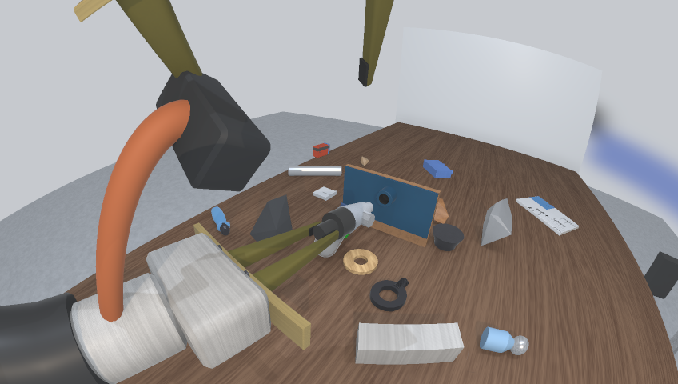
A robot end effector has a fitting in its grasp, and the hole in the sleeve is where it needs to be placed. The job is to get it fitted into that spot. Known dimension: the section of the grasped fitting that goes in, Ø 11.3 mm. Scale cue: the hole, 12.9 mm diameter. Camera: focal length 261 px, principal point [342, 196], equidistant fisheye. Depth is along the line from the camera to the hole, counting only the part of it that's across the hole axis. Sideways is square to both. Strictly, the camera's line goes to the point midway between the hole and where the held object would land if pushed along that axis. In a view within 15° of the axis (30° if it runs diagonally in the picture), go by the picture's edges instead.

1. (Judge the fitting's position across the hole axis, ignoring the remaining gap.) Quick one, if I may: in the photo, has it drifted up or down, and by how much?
Up, 4 mm
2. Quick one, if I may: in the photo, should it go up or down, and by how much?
Down, 4 mm
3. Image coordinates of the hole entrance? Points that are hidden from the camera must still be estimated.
[383, 199]
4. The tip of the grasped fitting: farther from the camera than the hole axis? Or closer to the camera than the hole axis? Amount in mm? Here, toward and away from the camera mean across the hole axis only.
farther, 3 mm
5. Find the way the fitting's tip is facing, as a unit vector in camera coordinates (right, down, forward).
[0.62, -0.26, 0.74]
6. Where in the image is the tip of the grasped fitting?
[369, 207]
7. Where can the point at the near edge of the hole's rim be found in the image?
[387, 195]
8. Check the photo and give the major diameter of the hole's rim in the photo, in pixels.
11 px
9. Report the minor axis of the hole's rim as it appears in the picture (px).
9 px
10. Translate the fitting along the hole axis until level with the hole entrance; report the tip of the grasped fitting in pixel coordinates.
[379, 197]
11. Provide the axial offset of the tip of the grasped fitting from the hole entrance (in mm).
26 mm
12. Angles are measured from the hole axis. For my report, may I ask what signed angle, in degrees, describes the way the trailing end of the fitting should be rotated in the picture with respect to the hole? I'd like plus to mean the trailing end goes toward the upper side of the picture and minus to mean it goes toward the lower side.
-8°
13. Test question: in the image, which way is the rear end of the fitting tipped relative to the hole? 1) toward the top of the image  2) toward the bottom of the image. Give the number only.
1
